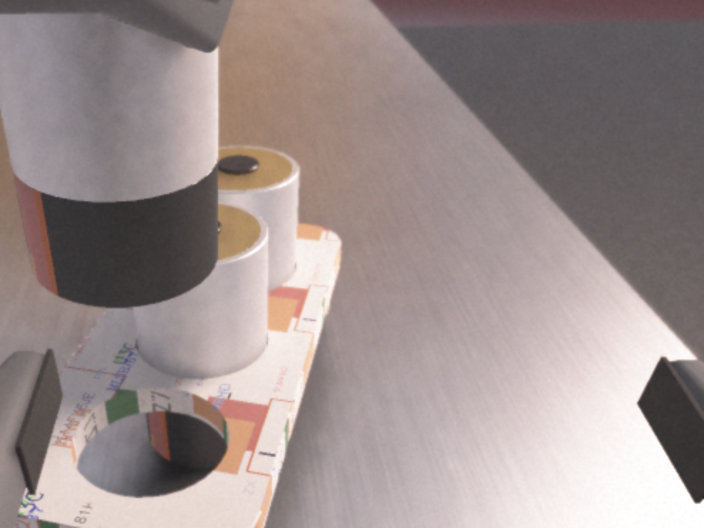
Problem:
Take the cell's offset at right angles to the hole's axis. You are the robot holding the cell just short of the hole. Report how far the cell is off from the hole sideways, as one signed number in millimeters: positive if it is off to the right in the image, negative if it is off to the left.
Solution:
-0.6 mm

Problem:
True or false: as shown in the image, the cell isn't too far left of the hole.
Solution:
False

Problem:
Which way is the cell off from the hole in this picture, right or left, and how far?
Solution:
Left, 0.6 mm

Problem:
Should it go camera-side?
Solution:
Yes.

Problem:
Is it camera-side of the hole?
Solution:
No.

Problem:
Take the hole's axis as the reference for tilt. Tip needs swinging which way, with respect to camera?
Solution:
Toward the camera.

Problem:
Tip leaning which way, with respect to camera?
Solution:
Away from the camera.

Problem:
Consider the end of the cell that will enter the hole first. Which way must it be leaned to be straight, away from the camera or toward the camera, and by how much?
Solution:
Toward the camera, 3°
